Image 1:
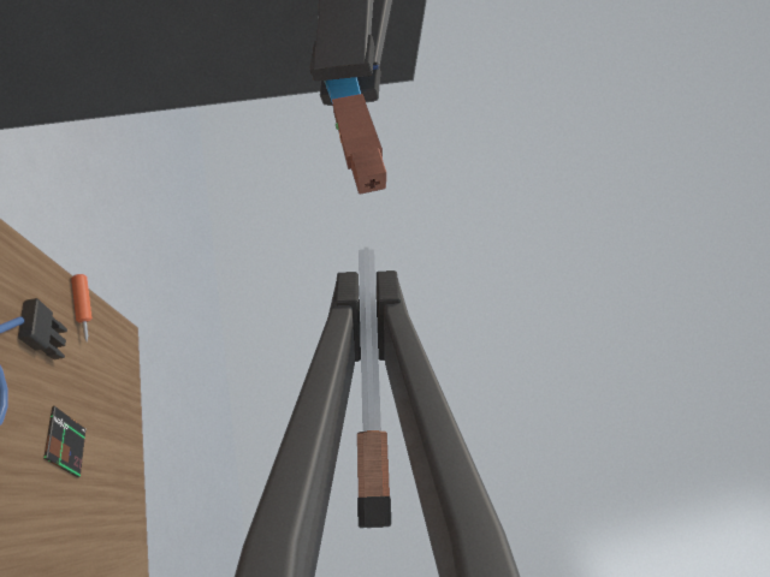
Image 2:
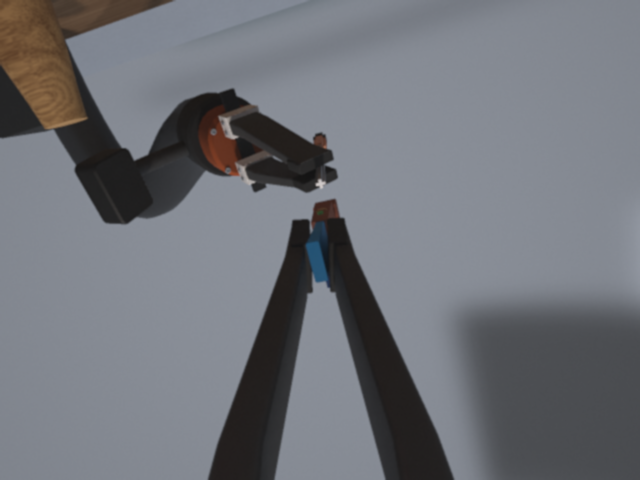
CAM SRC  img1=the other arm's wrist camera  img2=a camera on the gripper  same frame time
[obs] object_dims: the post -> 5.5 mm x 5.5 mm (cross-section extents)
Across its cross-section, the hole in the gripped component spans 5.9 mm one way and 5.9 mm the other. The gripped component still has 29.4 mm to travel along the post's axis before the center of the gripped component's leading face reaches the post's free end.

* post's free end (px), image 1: (366, 250)
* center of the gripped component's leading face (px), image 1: (372, 184)
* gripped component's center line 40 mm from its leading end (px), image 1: (347, 102)
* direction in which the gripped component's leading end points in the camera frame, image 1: [0.26, 0.90, -0.36]
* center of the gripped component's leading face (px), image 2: (327, 211)
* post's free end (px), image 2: (320, 183)
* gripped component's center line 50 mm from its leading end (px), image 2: (321, 243)
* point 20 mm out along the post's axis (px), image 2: (320, 198)
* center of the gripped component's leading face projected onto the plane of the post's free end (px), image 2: (326, 187)
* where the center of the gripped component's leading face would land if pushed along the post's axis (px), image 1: (375, 254)
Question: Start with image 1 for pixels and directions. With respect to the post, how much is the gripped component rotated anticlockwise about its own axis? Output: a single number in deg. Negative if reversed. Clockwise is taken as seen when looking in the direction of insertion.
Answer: 0
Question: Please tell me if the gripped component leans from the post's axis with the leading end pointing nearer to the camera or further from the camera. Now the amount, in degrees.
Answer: further, 1°
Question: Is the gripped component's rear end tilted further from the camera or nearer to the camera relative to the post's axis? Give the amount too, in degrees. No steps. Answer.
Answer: nearer, 1°
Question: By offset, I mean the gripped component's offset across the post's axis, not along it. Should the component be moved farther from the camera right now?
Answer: No
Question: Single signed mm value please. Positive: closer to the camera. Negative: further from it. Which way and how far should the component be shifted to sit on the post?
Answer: 2.8
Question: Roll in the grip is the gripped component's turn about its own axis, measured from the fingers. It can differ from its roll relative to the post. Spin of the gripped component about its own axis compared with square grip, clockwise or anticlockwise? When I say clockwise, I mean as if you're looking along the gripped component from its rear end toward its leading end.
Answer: anticlockwise
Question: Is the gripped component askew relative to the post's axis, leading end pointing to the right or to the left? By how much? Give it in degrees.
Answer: right, 13°
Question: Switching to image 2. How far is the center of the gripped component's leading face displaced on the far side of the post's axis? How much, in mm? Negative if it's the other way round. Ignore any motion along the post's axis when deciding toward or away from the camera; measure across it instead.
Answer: 2.5
